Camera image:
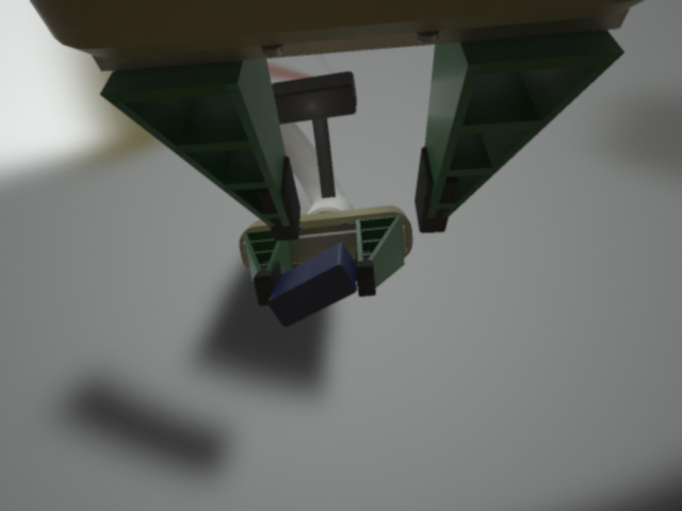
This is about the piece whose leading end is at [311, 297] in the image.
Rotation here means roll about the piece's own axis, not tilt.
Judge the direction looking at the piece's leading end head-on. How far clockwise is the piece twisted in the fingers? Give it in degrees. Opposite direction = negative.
-23
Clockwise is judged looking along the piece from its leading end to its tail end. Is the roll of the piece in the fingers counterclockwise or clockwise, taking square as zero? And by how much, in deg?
counterclockwise, 23 degrees
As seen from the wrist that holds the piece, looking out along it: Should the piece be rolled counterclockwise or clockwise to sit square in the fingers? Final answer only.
counterclockwise
